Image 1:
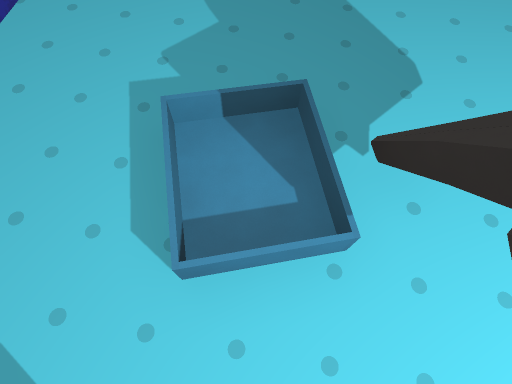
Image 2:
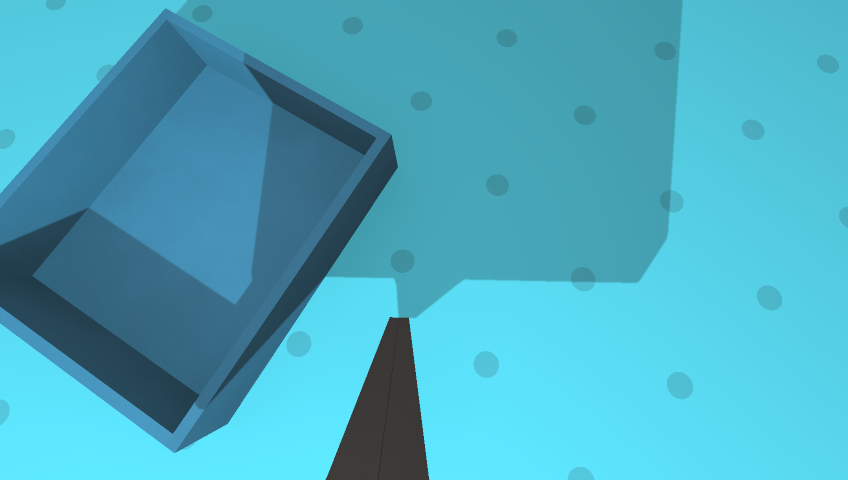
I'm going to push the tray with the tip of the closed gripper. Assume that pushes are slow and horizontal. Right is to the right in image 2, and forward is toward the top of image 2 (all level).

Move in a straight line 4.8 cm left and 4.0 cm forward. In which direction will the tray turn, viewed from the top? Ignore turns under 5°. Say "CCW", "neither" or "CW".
CCW

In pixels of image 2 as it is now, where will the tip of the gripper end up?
(282, 228)

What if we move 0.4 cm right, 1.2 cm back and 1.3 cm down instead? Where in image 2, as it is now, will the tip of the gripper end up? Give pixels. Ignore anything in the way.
(411, 361)
